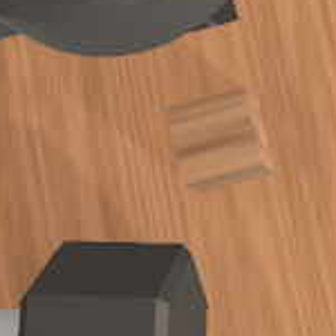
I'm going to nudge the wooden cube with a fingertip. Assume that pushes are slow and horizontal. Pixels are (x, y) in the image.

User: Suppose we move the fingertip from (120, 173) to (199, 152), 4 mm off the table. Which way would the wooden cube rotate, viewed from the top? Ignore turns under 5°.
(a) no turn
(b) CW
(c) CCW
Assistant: a
